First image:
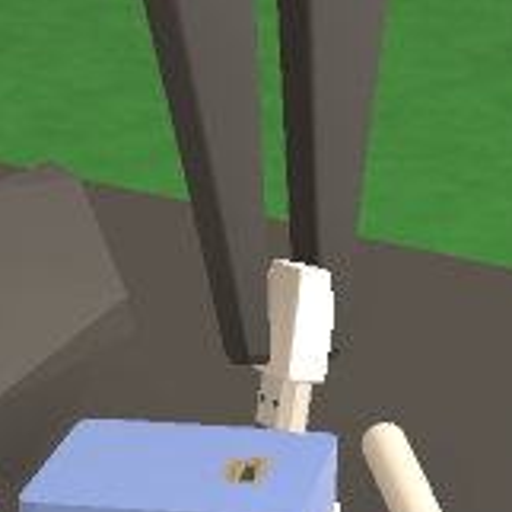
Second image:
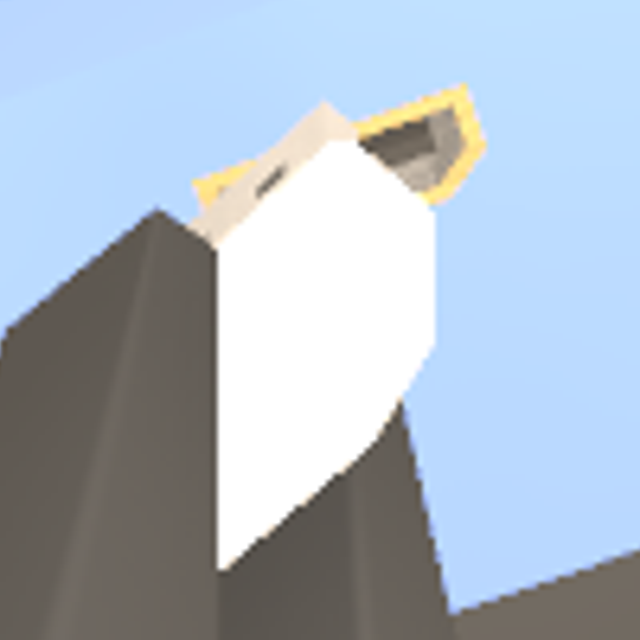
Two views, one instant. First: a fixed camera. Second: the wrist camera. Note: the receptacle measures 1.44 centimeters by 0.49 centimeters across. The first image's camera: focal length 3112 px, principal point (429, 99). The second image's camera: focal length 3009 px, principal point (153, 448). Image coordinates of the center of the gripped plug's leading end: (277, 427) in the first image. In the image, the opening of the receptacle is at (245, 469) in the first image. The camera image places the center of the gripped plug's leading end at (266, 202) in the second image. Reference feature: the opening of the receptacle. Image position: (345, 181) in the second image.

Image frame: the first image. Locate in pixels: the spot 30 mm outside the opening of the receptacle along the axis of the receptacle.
(250, 297)

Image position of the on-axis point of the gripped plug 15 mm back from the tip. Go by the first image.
(290, 340)

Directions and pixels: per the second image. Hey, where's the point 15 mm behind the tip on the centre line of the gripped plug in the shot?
(253, 347)

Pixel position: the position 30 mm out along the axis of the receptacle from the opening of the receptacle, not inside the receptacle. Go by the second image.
(445, 490)

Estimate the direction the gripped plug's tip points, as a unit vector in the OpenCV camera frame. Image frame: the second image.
[0.07, -0.56, 0.82]

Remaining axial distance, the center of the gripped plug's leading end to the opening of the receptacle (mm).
6 mm

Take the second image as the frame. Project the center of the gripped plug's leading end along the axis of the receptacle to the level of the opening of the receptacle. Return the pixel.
(249, 143)

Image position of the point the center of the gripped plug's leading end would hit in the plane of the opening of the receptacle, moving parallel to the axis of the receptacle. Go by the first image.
(276, 463)

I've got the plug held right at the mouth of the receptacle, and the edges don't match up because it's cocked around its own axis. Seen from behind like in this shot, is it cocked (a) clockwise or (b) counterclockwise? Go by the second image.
b

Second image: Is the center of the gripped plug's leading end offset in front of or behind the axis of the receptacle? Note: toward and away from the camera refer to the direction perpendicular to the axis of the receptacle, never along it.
in front

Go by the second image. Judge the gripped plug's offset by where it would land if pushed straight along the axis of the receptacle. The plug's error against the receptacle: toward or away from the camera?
Toward

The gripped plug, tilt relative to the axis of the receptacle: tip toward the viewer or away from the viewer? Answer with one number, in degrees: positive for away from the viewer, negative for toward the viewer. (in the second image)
5

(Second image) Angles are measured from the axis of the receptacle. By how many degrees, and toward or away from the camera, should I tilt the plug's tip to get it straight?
5 degrees, toward the camera.

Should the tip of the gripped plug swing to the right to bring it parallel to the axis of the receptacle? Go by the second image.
no

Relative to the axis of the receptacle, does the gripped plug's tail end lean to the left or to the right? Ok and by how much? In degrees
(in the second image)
10° left
